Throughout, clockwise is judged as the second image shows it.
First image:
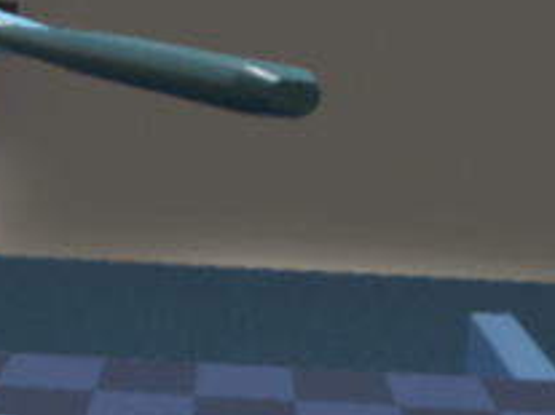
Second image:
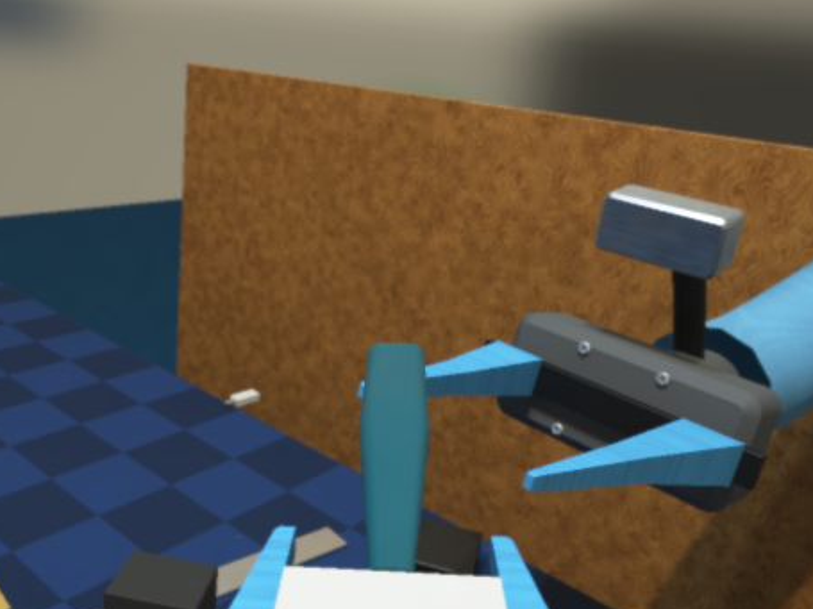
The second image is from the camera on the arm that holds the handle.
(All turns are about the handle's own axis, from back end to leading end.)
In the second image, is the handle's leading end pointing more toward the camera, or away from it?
away

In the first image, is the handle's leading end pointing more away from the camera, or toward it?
toward
